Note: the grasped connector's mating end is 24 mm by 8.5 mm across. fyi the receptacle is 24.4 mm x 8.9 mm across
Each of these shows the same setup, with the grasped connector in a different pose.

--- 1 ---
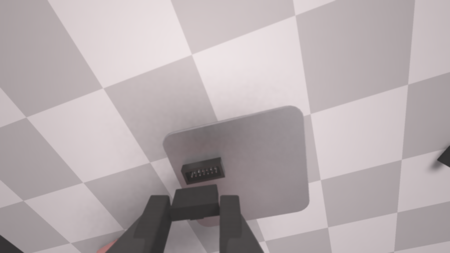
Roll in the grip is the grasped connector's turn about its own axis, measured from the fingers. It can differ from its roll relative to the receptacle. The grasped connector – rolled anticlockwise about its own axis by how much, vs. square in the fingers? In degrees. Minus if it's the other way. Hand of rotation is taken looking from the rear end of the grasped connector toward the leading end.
+8
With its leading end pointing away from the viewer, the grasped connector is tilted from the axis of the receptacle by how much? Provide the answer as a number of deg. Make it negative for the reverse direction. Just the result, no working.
+3
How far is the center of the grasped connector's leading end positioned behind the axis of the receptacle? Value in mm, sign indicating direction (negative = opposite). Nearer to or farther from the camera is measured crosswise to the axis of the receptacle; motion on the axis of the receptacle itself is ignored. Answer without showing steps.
-4.7
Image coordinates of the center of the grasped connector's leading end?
[197, 191]
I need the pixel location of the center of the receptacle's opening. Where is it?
[203, 174]

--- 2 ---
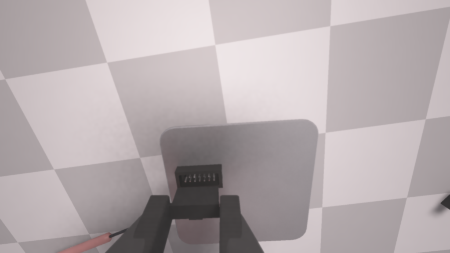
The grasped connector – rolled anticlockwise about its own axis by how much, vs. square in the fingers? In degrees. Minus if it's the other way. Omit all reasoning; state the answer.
+3
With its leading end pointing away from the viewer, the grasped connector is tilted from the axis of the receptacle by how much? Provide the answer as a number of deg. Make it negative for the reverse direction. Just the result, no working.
0
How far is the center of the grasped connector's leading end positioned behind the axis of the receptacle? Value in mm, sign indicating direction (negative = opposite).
+3.2
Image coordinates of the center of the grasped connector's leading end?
[198, 192]
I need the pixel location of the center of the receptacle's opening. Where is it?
[199, 180]

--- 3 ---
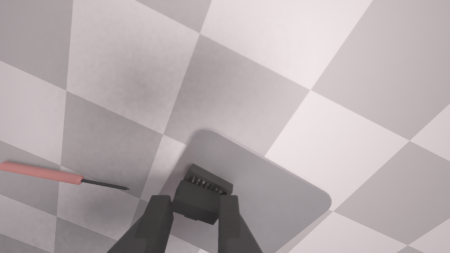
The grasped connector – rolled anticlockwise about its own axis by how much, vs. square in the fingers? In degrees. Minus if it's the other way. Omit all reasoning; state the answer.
-27
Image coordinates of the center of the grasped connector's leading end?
[198, 191]
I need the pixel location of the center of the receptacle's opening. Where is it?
[206, 188]

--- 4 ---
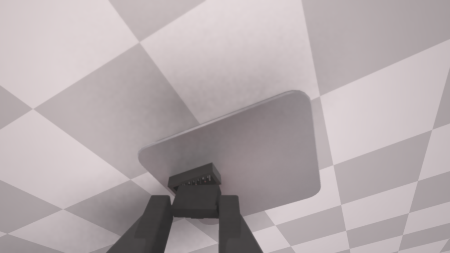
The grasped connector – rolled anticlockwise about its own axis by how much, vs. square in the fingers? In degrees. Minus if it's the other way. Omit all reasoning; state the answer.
+11
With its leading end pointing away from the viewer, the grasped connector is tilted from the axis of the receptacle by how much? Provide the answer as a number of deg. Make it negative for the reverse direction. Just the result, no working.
-1
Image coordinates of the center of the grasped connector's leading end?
[200, 189]
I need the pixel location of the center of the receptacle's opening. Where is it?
[194, 185]

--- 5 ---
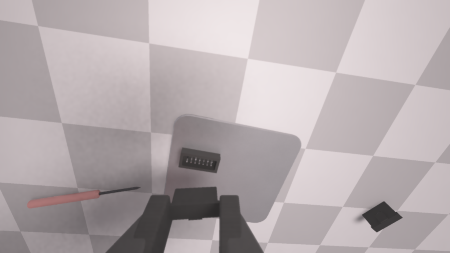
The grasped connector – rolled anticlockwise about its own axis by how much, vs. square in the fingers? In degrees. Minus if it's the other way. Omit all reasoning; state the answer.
0
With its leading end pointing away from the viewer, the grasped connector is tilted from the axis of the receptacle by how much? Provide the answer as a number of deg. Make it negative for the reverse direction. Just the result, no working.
+8
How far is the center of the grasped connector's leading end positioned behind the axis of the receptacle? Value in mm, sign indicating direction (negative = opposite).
+0.1
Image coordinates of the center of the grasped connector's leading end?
[196, 193]
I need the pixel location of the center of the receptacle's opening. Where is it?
[199, 163]

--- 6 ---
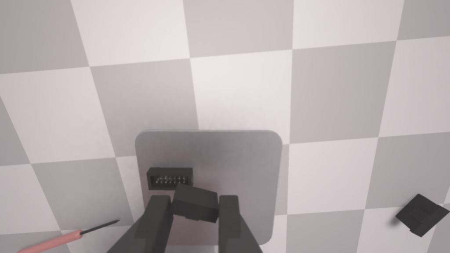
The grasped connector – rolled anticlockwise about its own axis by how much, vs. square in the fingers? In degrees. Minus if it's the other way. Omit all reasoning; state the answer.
-21
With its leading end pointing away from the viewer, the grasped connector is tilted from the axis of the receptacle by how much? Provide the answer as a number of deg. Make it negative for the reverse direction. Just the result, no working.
+2
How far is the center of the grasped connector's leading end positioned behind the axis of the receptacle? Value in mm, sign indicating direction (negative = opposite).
-6.9
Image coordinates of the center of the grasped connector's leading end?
[195, 193]
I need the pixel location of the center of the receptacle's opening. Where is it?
[169, 181]

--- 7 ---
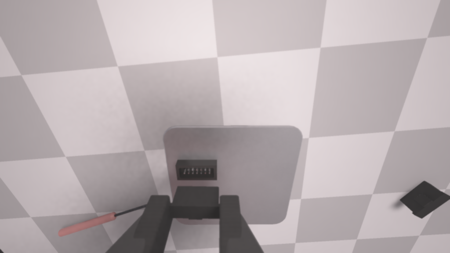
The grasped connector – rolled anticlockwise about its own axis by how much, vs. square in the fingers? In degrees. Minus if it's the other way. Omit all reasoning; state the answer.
0
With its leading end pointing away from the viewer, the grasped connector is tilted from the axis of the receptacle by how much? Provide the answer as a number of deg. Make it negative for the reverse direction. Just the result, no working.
0
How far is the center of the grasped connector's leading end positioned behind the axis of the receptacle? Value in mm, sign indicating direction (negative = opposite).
-6.1
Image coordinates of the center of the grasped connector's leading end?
[198, 191]
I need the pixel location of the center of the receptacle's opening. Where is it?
[196, 173]

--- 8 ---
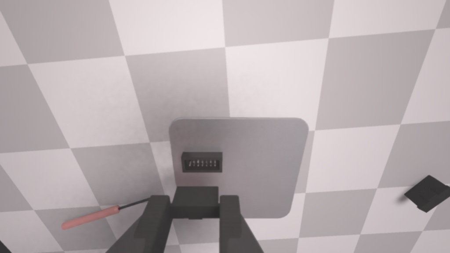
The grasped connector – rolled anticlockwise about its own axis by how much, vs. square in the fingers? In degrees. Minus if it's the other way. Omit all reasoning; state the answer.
0
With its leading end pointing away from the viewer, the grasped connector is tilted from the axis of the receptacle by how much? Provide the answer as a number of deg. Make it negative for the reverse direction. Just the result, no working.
0
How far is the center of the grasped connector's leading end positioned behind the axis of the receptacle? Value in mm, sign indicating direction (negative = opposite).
0.0
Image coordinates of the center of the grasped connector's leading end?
[198, 191]
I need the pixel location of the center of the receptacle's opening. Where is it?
[202, 165]
